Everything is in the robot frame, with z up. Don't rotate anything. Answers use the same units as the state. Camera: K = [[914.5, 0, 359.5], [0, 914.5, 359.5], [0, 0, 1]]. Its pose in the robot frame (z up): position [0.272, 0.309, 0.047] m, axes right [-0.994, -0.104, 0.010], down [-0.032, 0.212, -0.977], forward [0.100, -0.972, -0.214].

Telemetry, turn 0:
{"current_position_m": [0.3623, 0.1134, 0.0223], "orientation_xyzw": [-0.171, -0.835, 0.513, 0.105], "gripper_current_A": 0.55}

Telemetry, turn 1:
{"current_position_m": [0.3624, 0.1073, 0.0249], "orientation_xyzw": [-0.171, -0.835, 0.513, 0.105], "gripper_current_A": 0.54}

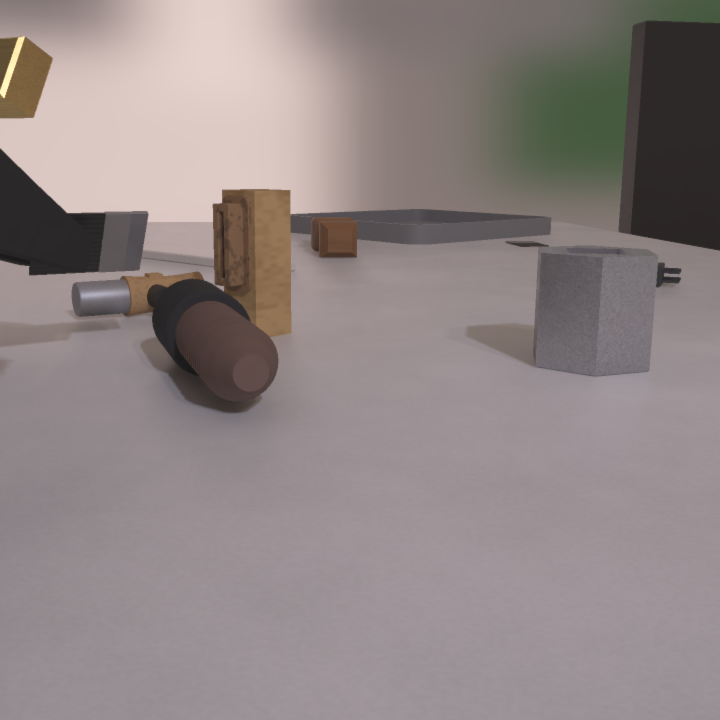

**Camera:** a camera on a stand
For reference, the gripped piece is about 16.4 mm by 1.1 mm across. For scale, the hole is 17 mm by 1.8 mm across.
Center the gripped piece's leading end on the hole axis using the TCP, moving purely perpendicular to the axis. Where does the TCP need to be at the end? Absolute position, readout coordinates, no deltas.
[0.3613, 0.1080, 0.0226]
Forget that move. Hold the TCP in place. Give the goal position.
[0.3624, 0.1073, 0.0249]
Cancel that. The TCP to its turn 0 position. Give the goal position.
[0.3623, 0.1134, 0.0223]
